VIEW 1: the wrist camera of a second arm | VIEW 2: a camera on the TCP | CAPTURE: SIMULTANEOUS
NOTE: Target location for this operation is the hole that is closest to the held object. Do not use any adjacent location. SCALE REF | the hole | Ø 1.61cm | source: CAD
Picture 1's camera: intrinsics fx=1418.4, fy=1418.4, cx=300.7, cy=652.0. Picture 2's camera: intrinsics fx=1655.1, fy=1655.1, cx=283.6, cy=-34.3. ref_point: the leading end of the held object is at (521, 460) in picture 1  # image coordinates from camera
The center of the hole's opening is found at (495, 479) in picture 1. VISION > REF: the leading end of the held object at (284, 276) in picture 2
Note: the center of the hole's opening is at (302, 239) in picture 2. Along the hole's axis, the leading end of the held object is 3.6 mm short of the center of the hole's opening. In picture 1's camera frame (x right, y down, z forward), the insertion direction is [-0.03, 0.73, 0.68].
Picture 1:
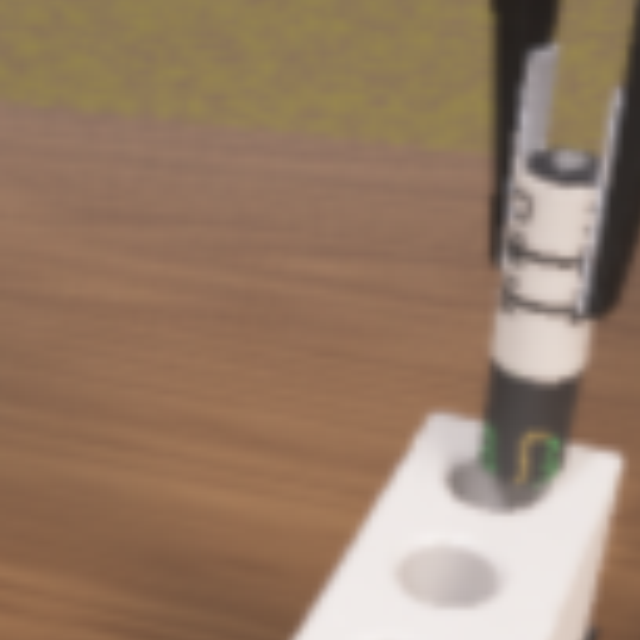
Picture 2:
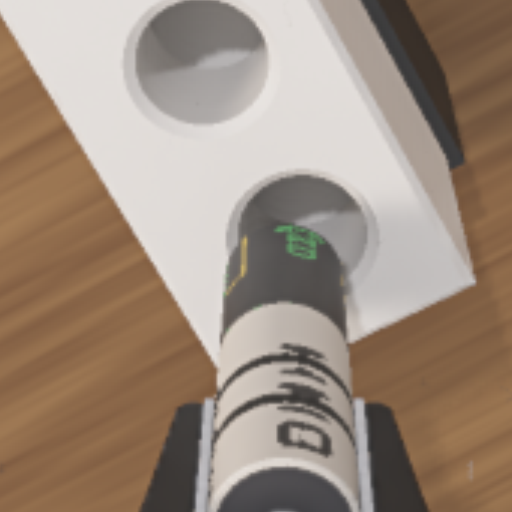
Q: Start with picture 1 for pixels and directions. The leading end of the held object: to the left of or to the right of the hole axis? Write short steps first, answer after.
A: Tip at (521, 460), hole at (495, 479)
Gap along the axis ≈ 3.6 mm
Pushed straight in, it lands at (518, 478)
Its miss has a component of 22.7 px to the right
Scale that way ≈ 6.08 px/mm
Offset = 22.7 / 6.08 = 3.7 mm
Final answer: right
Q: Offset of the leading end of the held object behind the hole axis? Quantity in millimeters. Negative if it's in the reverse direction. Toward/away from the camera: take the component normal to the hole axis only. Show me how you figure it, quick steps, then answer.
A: Picture 1: tip at (521, 460), hole at (495, 479)
Picture 2: tip at (284, 276), hole at (302, 239)
Let g be the gap along the axis, d the offset away from picture 1's camera, and s the offset to the right in picture 1
s ≈ 3.7 mm
In picture 1 it looks 3.5 mm out along the axis: 0.81 g + 0.58 d - 0.01 s = 3.5
In picture 2 it looks -2.3 mm across the axis (right is positive): 0.61 d - 0.79 s = -2.3
Solving: g = 3.6 mm, d = 1.0 mm
Final answer: 1.0
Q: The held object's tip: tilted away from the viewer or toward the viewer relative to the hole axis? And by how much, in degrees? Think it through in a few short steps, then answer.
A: If it were straight, the held object would be seen about 55° from end-on
It's seen about 55° from end-on
Its back end leans 55 - 55 = 0°
Final answer: 0 degrees
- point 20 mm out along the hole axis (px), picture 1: (510, 374)
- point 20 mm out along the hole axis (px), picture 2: (304, 319)
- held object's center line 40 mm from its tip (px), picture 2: (284, 466)
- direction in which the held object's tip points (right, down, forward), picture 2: [0.00, -0.28, 0.96]
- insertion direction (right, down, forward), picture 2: [0.00, -0.28, 0.96]
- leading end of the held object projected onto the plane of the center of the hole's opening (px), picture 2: (284, 263)
